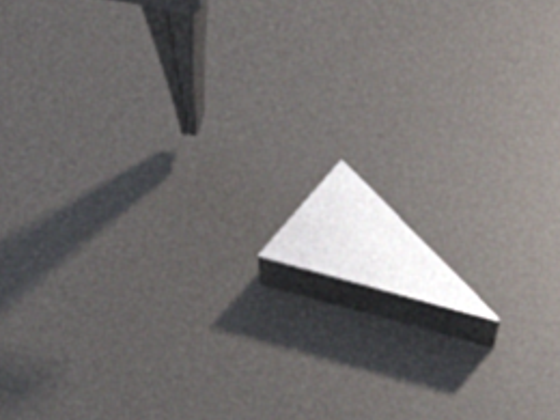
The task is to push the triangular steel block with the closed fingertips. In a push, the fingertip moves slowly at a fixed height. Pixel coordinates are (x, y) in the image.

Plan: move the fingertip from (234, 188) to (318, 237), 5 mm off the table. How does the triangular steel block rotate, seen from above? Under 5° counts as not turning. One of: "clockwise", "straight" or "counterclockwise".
straight
